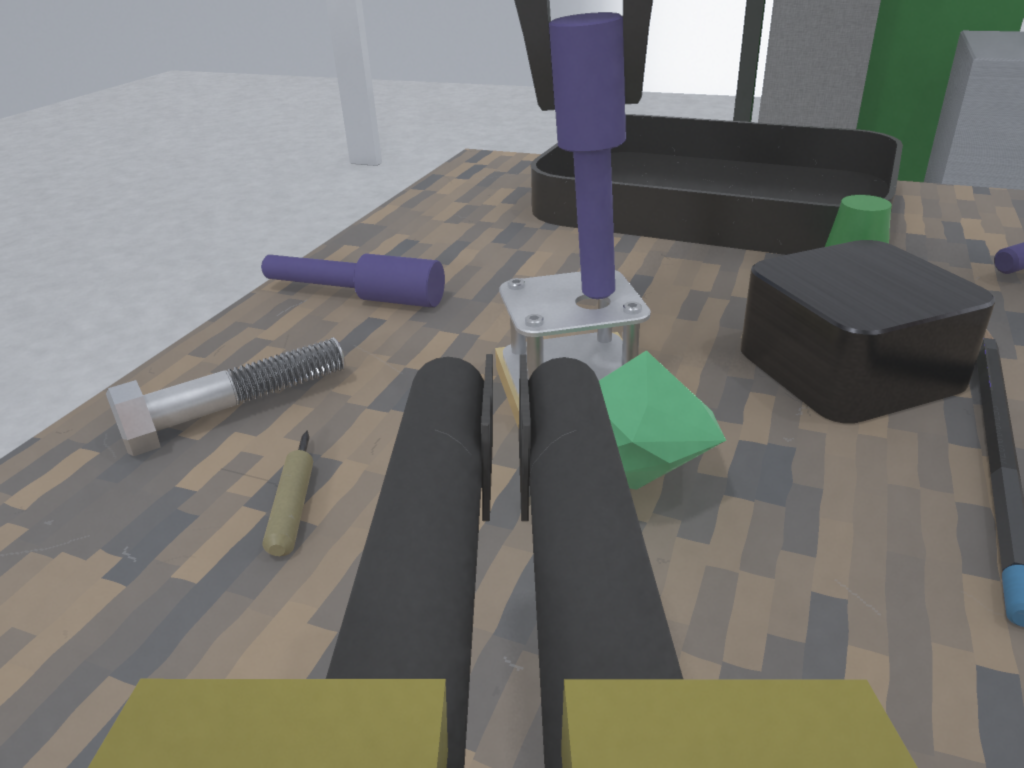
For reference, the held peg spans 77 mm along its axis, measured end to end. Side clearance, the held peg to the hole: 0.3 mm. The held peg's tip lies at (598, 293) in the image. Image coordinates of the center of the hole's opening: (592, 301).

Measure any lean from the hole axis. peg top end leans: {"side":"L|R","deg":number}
{"side":"L","deg":3.7}

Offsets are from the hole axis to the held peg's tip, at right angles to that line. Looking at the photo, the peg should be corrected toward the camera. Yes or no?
Yes

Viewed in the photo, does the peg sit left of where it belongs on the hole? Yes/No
No

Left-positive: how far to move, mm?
1.8 mm

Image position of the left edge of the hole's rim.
(575, 301)

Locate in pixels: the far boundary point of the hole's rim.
(593, 293)

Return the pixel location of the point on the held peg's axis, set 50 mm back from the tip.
(590, 127)

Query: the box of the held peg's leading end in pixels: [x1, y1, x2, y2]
[586, 288, 611, 299]

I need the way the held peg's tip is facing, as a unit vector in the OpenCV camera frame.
[0.10, 0.85, 0.52]

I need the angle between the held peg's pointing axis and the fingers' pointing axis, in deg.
0.0°

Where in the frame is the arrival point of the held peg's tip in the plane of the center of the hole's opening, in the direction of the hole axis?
(598, 297)
